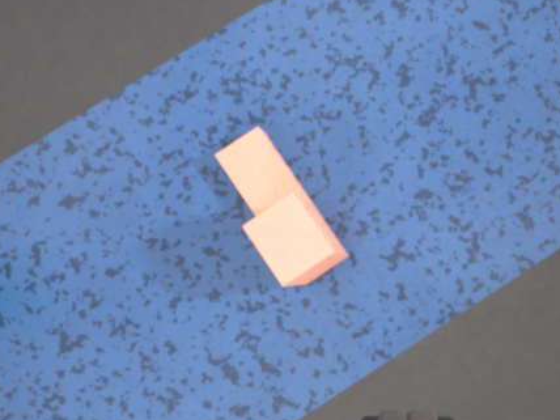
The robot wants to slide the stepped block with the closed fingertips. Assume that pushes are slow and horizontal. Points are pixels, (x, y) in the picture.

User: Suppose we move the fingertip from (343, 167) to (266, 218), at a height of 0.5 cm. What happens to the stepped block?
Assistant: It slides, and turns counterclockwise by about 35° (seen from above).
